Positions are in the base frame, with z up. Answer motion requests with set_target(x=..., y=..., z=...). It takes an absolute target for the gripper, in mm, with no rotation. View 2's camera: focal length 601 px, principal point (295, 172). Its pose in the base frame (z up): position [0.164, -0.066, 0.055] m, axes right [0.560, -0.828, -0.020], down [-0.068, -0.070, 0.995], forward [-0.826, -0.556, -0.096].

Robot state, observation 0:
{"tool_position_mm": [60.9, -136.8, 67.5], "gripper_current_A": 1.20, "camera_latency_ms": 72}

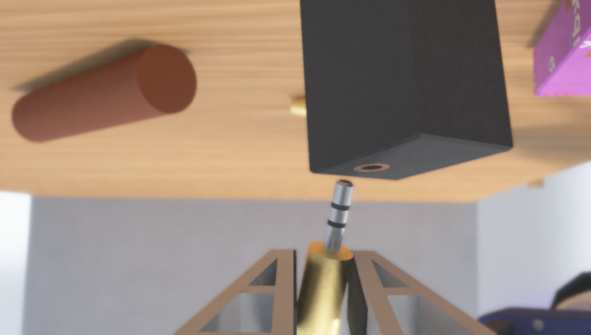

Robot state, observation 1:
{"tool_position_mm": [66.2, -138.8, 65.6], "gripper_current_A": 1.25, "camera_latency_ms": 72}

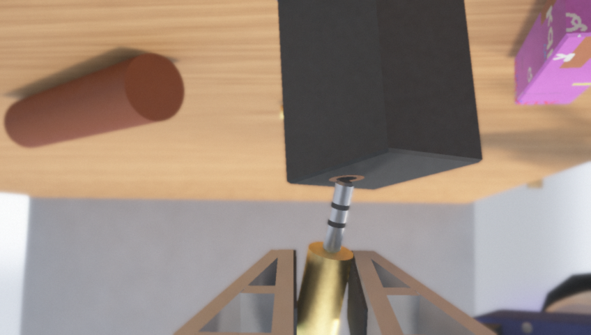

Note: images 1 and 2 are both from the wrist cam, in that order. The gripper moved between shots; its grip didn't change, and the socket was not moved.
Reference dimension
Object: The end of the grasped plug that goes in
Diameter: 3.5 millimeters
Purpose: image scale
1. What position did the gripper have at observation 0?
[60.9, -136.8, 67.5]
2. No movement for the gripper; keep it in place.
set_target(x=66.2, y=-138.8, z=65.6)
